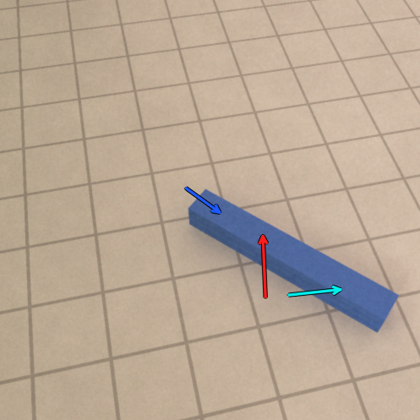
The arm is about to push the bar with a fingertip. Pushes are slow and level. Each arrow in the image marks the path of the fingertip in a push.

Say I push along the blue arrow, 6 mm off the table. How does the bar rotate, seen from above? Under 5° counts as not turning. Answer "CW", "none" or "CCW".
none
